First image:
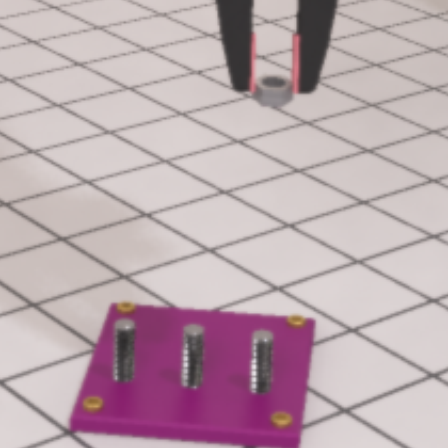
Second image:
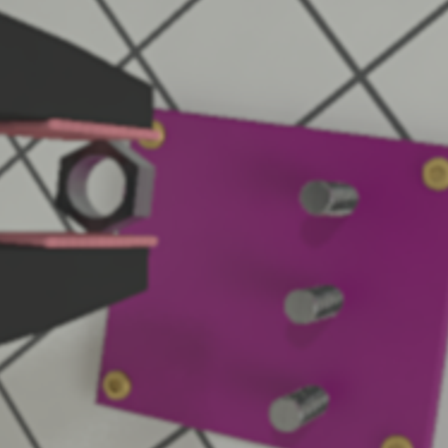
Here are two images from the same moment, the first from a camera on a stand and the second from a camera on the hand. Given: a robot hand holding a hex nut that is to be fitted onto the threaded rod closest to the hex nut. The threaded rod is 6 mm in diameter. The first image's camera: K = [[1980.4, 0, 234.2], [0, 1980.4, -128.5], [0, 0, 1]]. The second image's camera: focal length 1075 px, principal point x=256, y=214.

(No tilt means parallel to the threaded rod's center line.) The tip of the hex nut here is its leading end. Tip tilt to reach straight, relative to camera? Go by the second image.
5.7° toward the camera.

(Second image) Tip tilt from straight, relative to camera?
5.7° away from the camera.

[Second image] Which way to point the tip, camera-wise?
Toward the camera.

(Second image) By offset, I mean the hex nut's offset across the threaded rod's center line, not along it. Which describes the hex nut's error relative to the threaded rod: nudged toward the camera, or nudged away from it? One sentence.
It's nudged away from the camera.

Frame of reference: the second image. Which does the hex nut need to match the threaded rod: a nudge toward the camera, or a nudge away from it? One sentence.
It needs a nudge toward the camera.

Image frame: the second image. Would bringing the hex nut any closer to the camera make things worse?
No
